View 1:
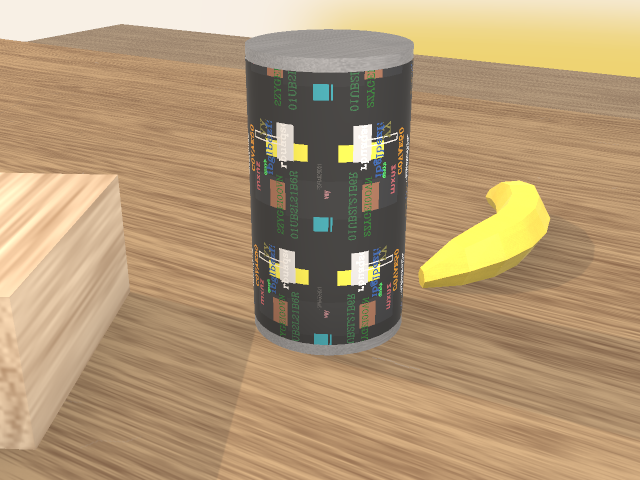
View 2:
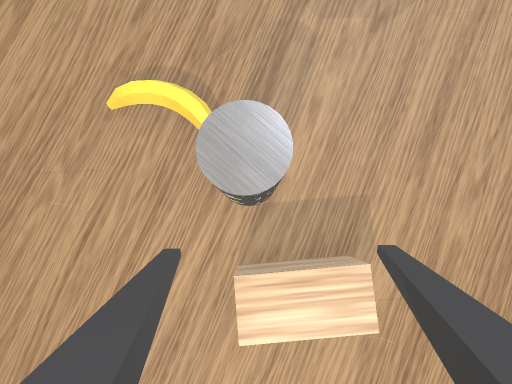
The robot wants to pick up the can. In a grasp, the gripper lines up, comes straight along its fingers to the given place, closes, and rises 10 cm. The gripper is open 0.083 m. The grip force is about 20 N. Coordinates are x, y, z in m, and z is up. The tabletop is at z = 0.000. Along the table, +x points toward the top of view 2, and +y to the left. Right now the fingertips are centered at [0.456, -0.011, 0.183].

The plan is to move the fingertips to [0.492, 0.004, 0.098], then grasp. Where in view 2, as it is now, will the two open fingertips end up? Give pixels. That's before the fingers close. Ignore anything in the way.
[193, 191] and [303, 189]

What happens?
It slips out as the fingers close.

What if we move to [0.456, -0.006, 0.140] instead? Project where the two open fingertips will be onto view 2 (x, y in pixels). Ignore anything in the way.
[191, 243] and [334, 241]

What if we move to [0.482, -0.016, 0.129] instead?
[212, 201] and [343, 198]
